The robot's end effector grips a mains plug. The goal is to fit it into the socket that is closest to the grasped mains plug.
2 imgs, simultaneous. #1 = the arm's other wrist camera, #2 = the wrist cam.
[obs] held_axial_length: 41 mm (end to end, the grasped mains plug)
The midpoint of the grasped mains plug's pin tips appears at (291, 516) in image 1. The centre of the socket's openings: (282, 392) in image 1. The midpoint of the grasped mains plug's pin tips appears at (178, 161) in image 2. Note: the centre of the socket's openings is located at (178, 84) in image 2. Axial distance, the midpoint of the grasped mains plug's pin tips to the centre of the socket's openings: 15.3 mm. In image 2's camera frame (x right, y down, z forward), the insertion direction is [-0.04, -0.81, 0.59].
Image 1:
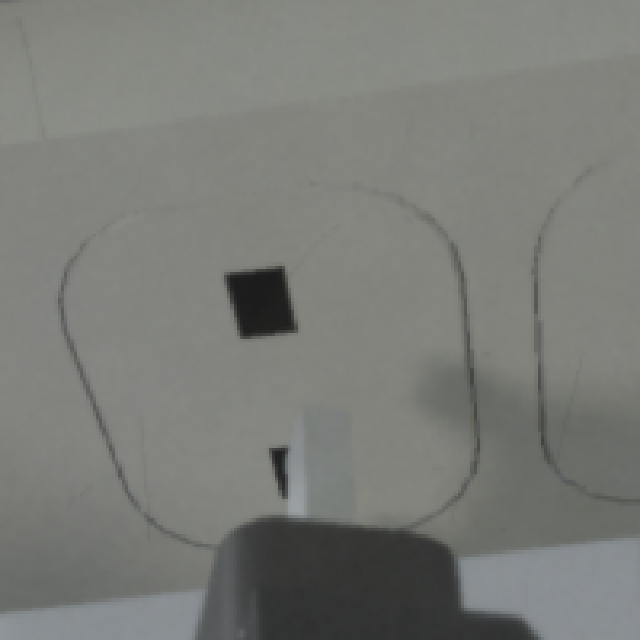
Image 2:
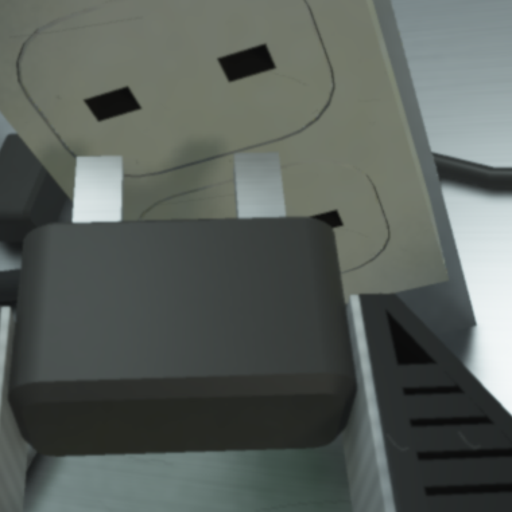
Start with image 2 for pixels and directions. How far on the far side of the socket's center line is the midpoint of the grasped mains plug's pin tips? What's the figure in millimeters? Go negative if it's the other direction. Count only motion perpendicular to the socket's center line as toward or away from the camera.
1

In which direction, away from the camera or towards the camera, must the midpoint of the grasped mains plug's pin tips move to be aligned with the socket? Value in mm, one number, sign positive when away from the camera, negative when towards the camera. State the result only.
-1

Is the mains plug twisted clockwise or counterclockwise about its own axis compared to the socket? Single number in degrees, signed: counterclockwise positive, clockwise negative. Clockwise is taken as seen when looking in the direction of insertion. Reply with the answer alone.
-21

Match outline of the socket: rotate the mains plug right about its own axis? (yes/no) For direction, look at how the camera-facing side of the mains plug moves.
No

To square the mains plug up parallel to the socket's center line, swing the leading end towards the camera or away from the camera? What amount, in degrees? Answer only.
0°
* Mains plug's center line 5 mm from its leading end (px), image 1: (292, 560)
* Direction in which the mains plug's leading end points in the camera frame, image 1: [-0.05, -0.81, 0.59]
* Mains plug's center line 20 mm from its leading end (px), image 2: (181, 276)
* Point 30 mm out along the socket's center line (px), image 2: (182, 241)
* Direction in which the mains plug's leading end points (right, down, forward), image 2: [-0.04, -0.81, 0.59]
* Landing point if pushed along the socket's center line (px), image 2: (176, 86)
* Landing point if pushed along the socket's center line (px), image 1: (287, 395)

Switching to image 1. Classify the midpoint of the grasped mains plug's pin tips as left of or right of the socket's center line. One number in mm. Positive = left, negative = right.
0
